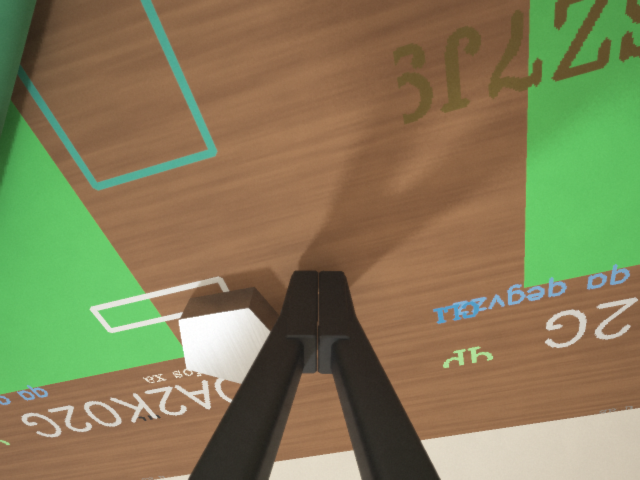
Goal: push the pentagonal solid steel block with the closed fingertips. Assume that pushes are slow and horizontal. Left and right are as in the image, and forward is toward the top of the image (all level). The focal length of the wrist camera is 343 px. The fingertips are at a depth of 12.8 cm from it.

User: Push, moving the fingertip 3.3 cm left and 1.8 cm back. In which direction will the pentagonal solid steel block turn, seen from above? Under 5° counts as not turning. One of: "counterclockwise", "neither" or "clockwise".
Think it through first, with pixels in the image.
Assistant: The push goes from (318, 287) to (236, 322).
In the image, it goes mostly left.
The center of mass is at (234, 337).
The push's line passes above the center of mass.
Pushing left, above the center of mass, turns it counterclockwise.
Answer: counterclockwise
